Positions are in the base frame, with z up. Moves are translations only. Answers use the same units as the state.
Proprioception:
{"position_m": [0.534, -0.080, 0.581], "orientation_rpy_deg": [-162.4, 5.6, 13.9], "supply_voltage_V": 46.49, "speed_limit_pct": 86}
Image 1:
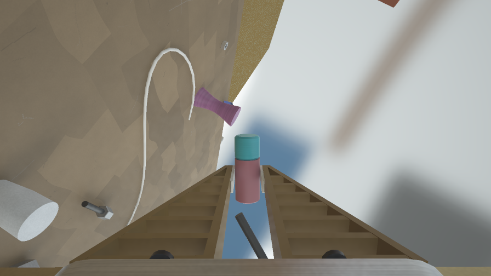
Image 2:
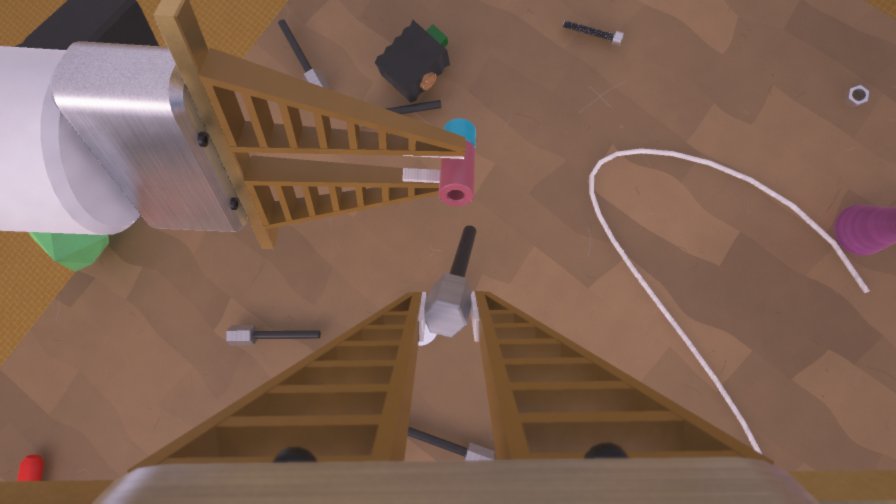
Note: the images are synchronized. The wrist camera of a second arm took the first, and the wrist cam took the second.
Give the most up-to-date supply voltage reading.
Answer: 46.49 V
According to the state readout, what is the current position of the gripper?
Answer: [0.534, -0.080, 0.581]
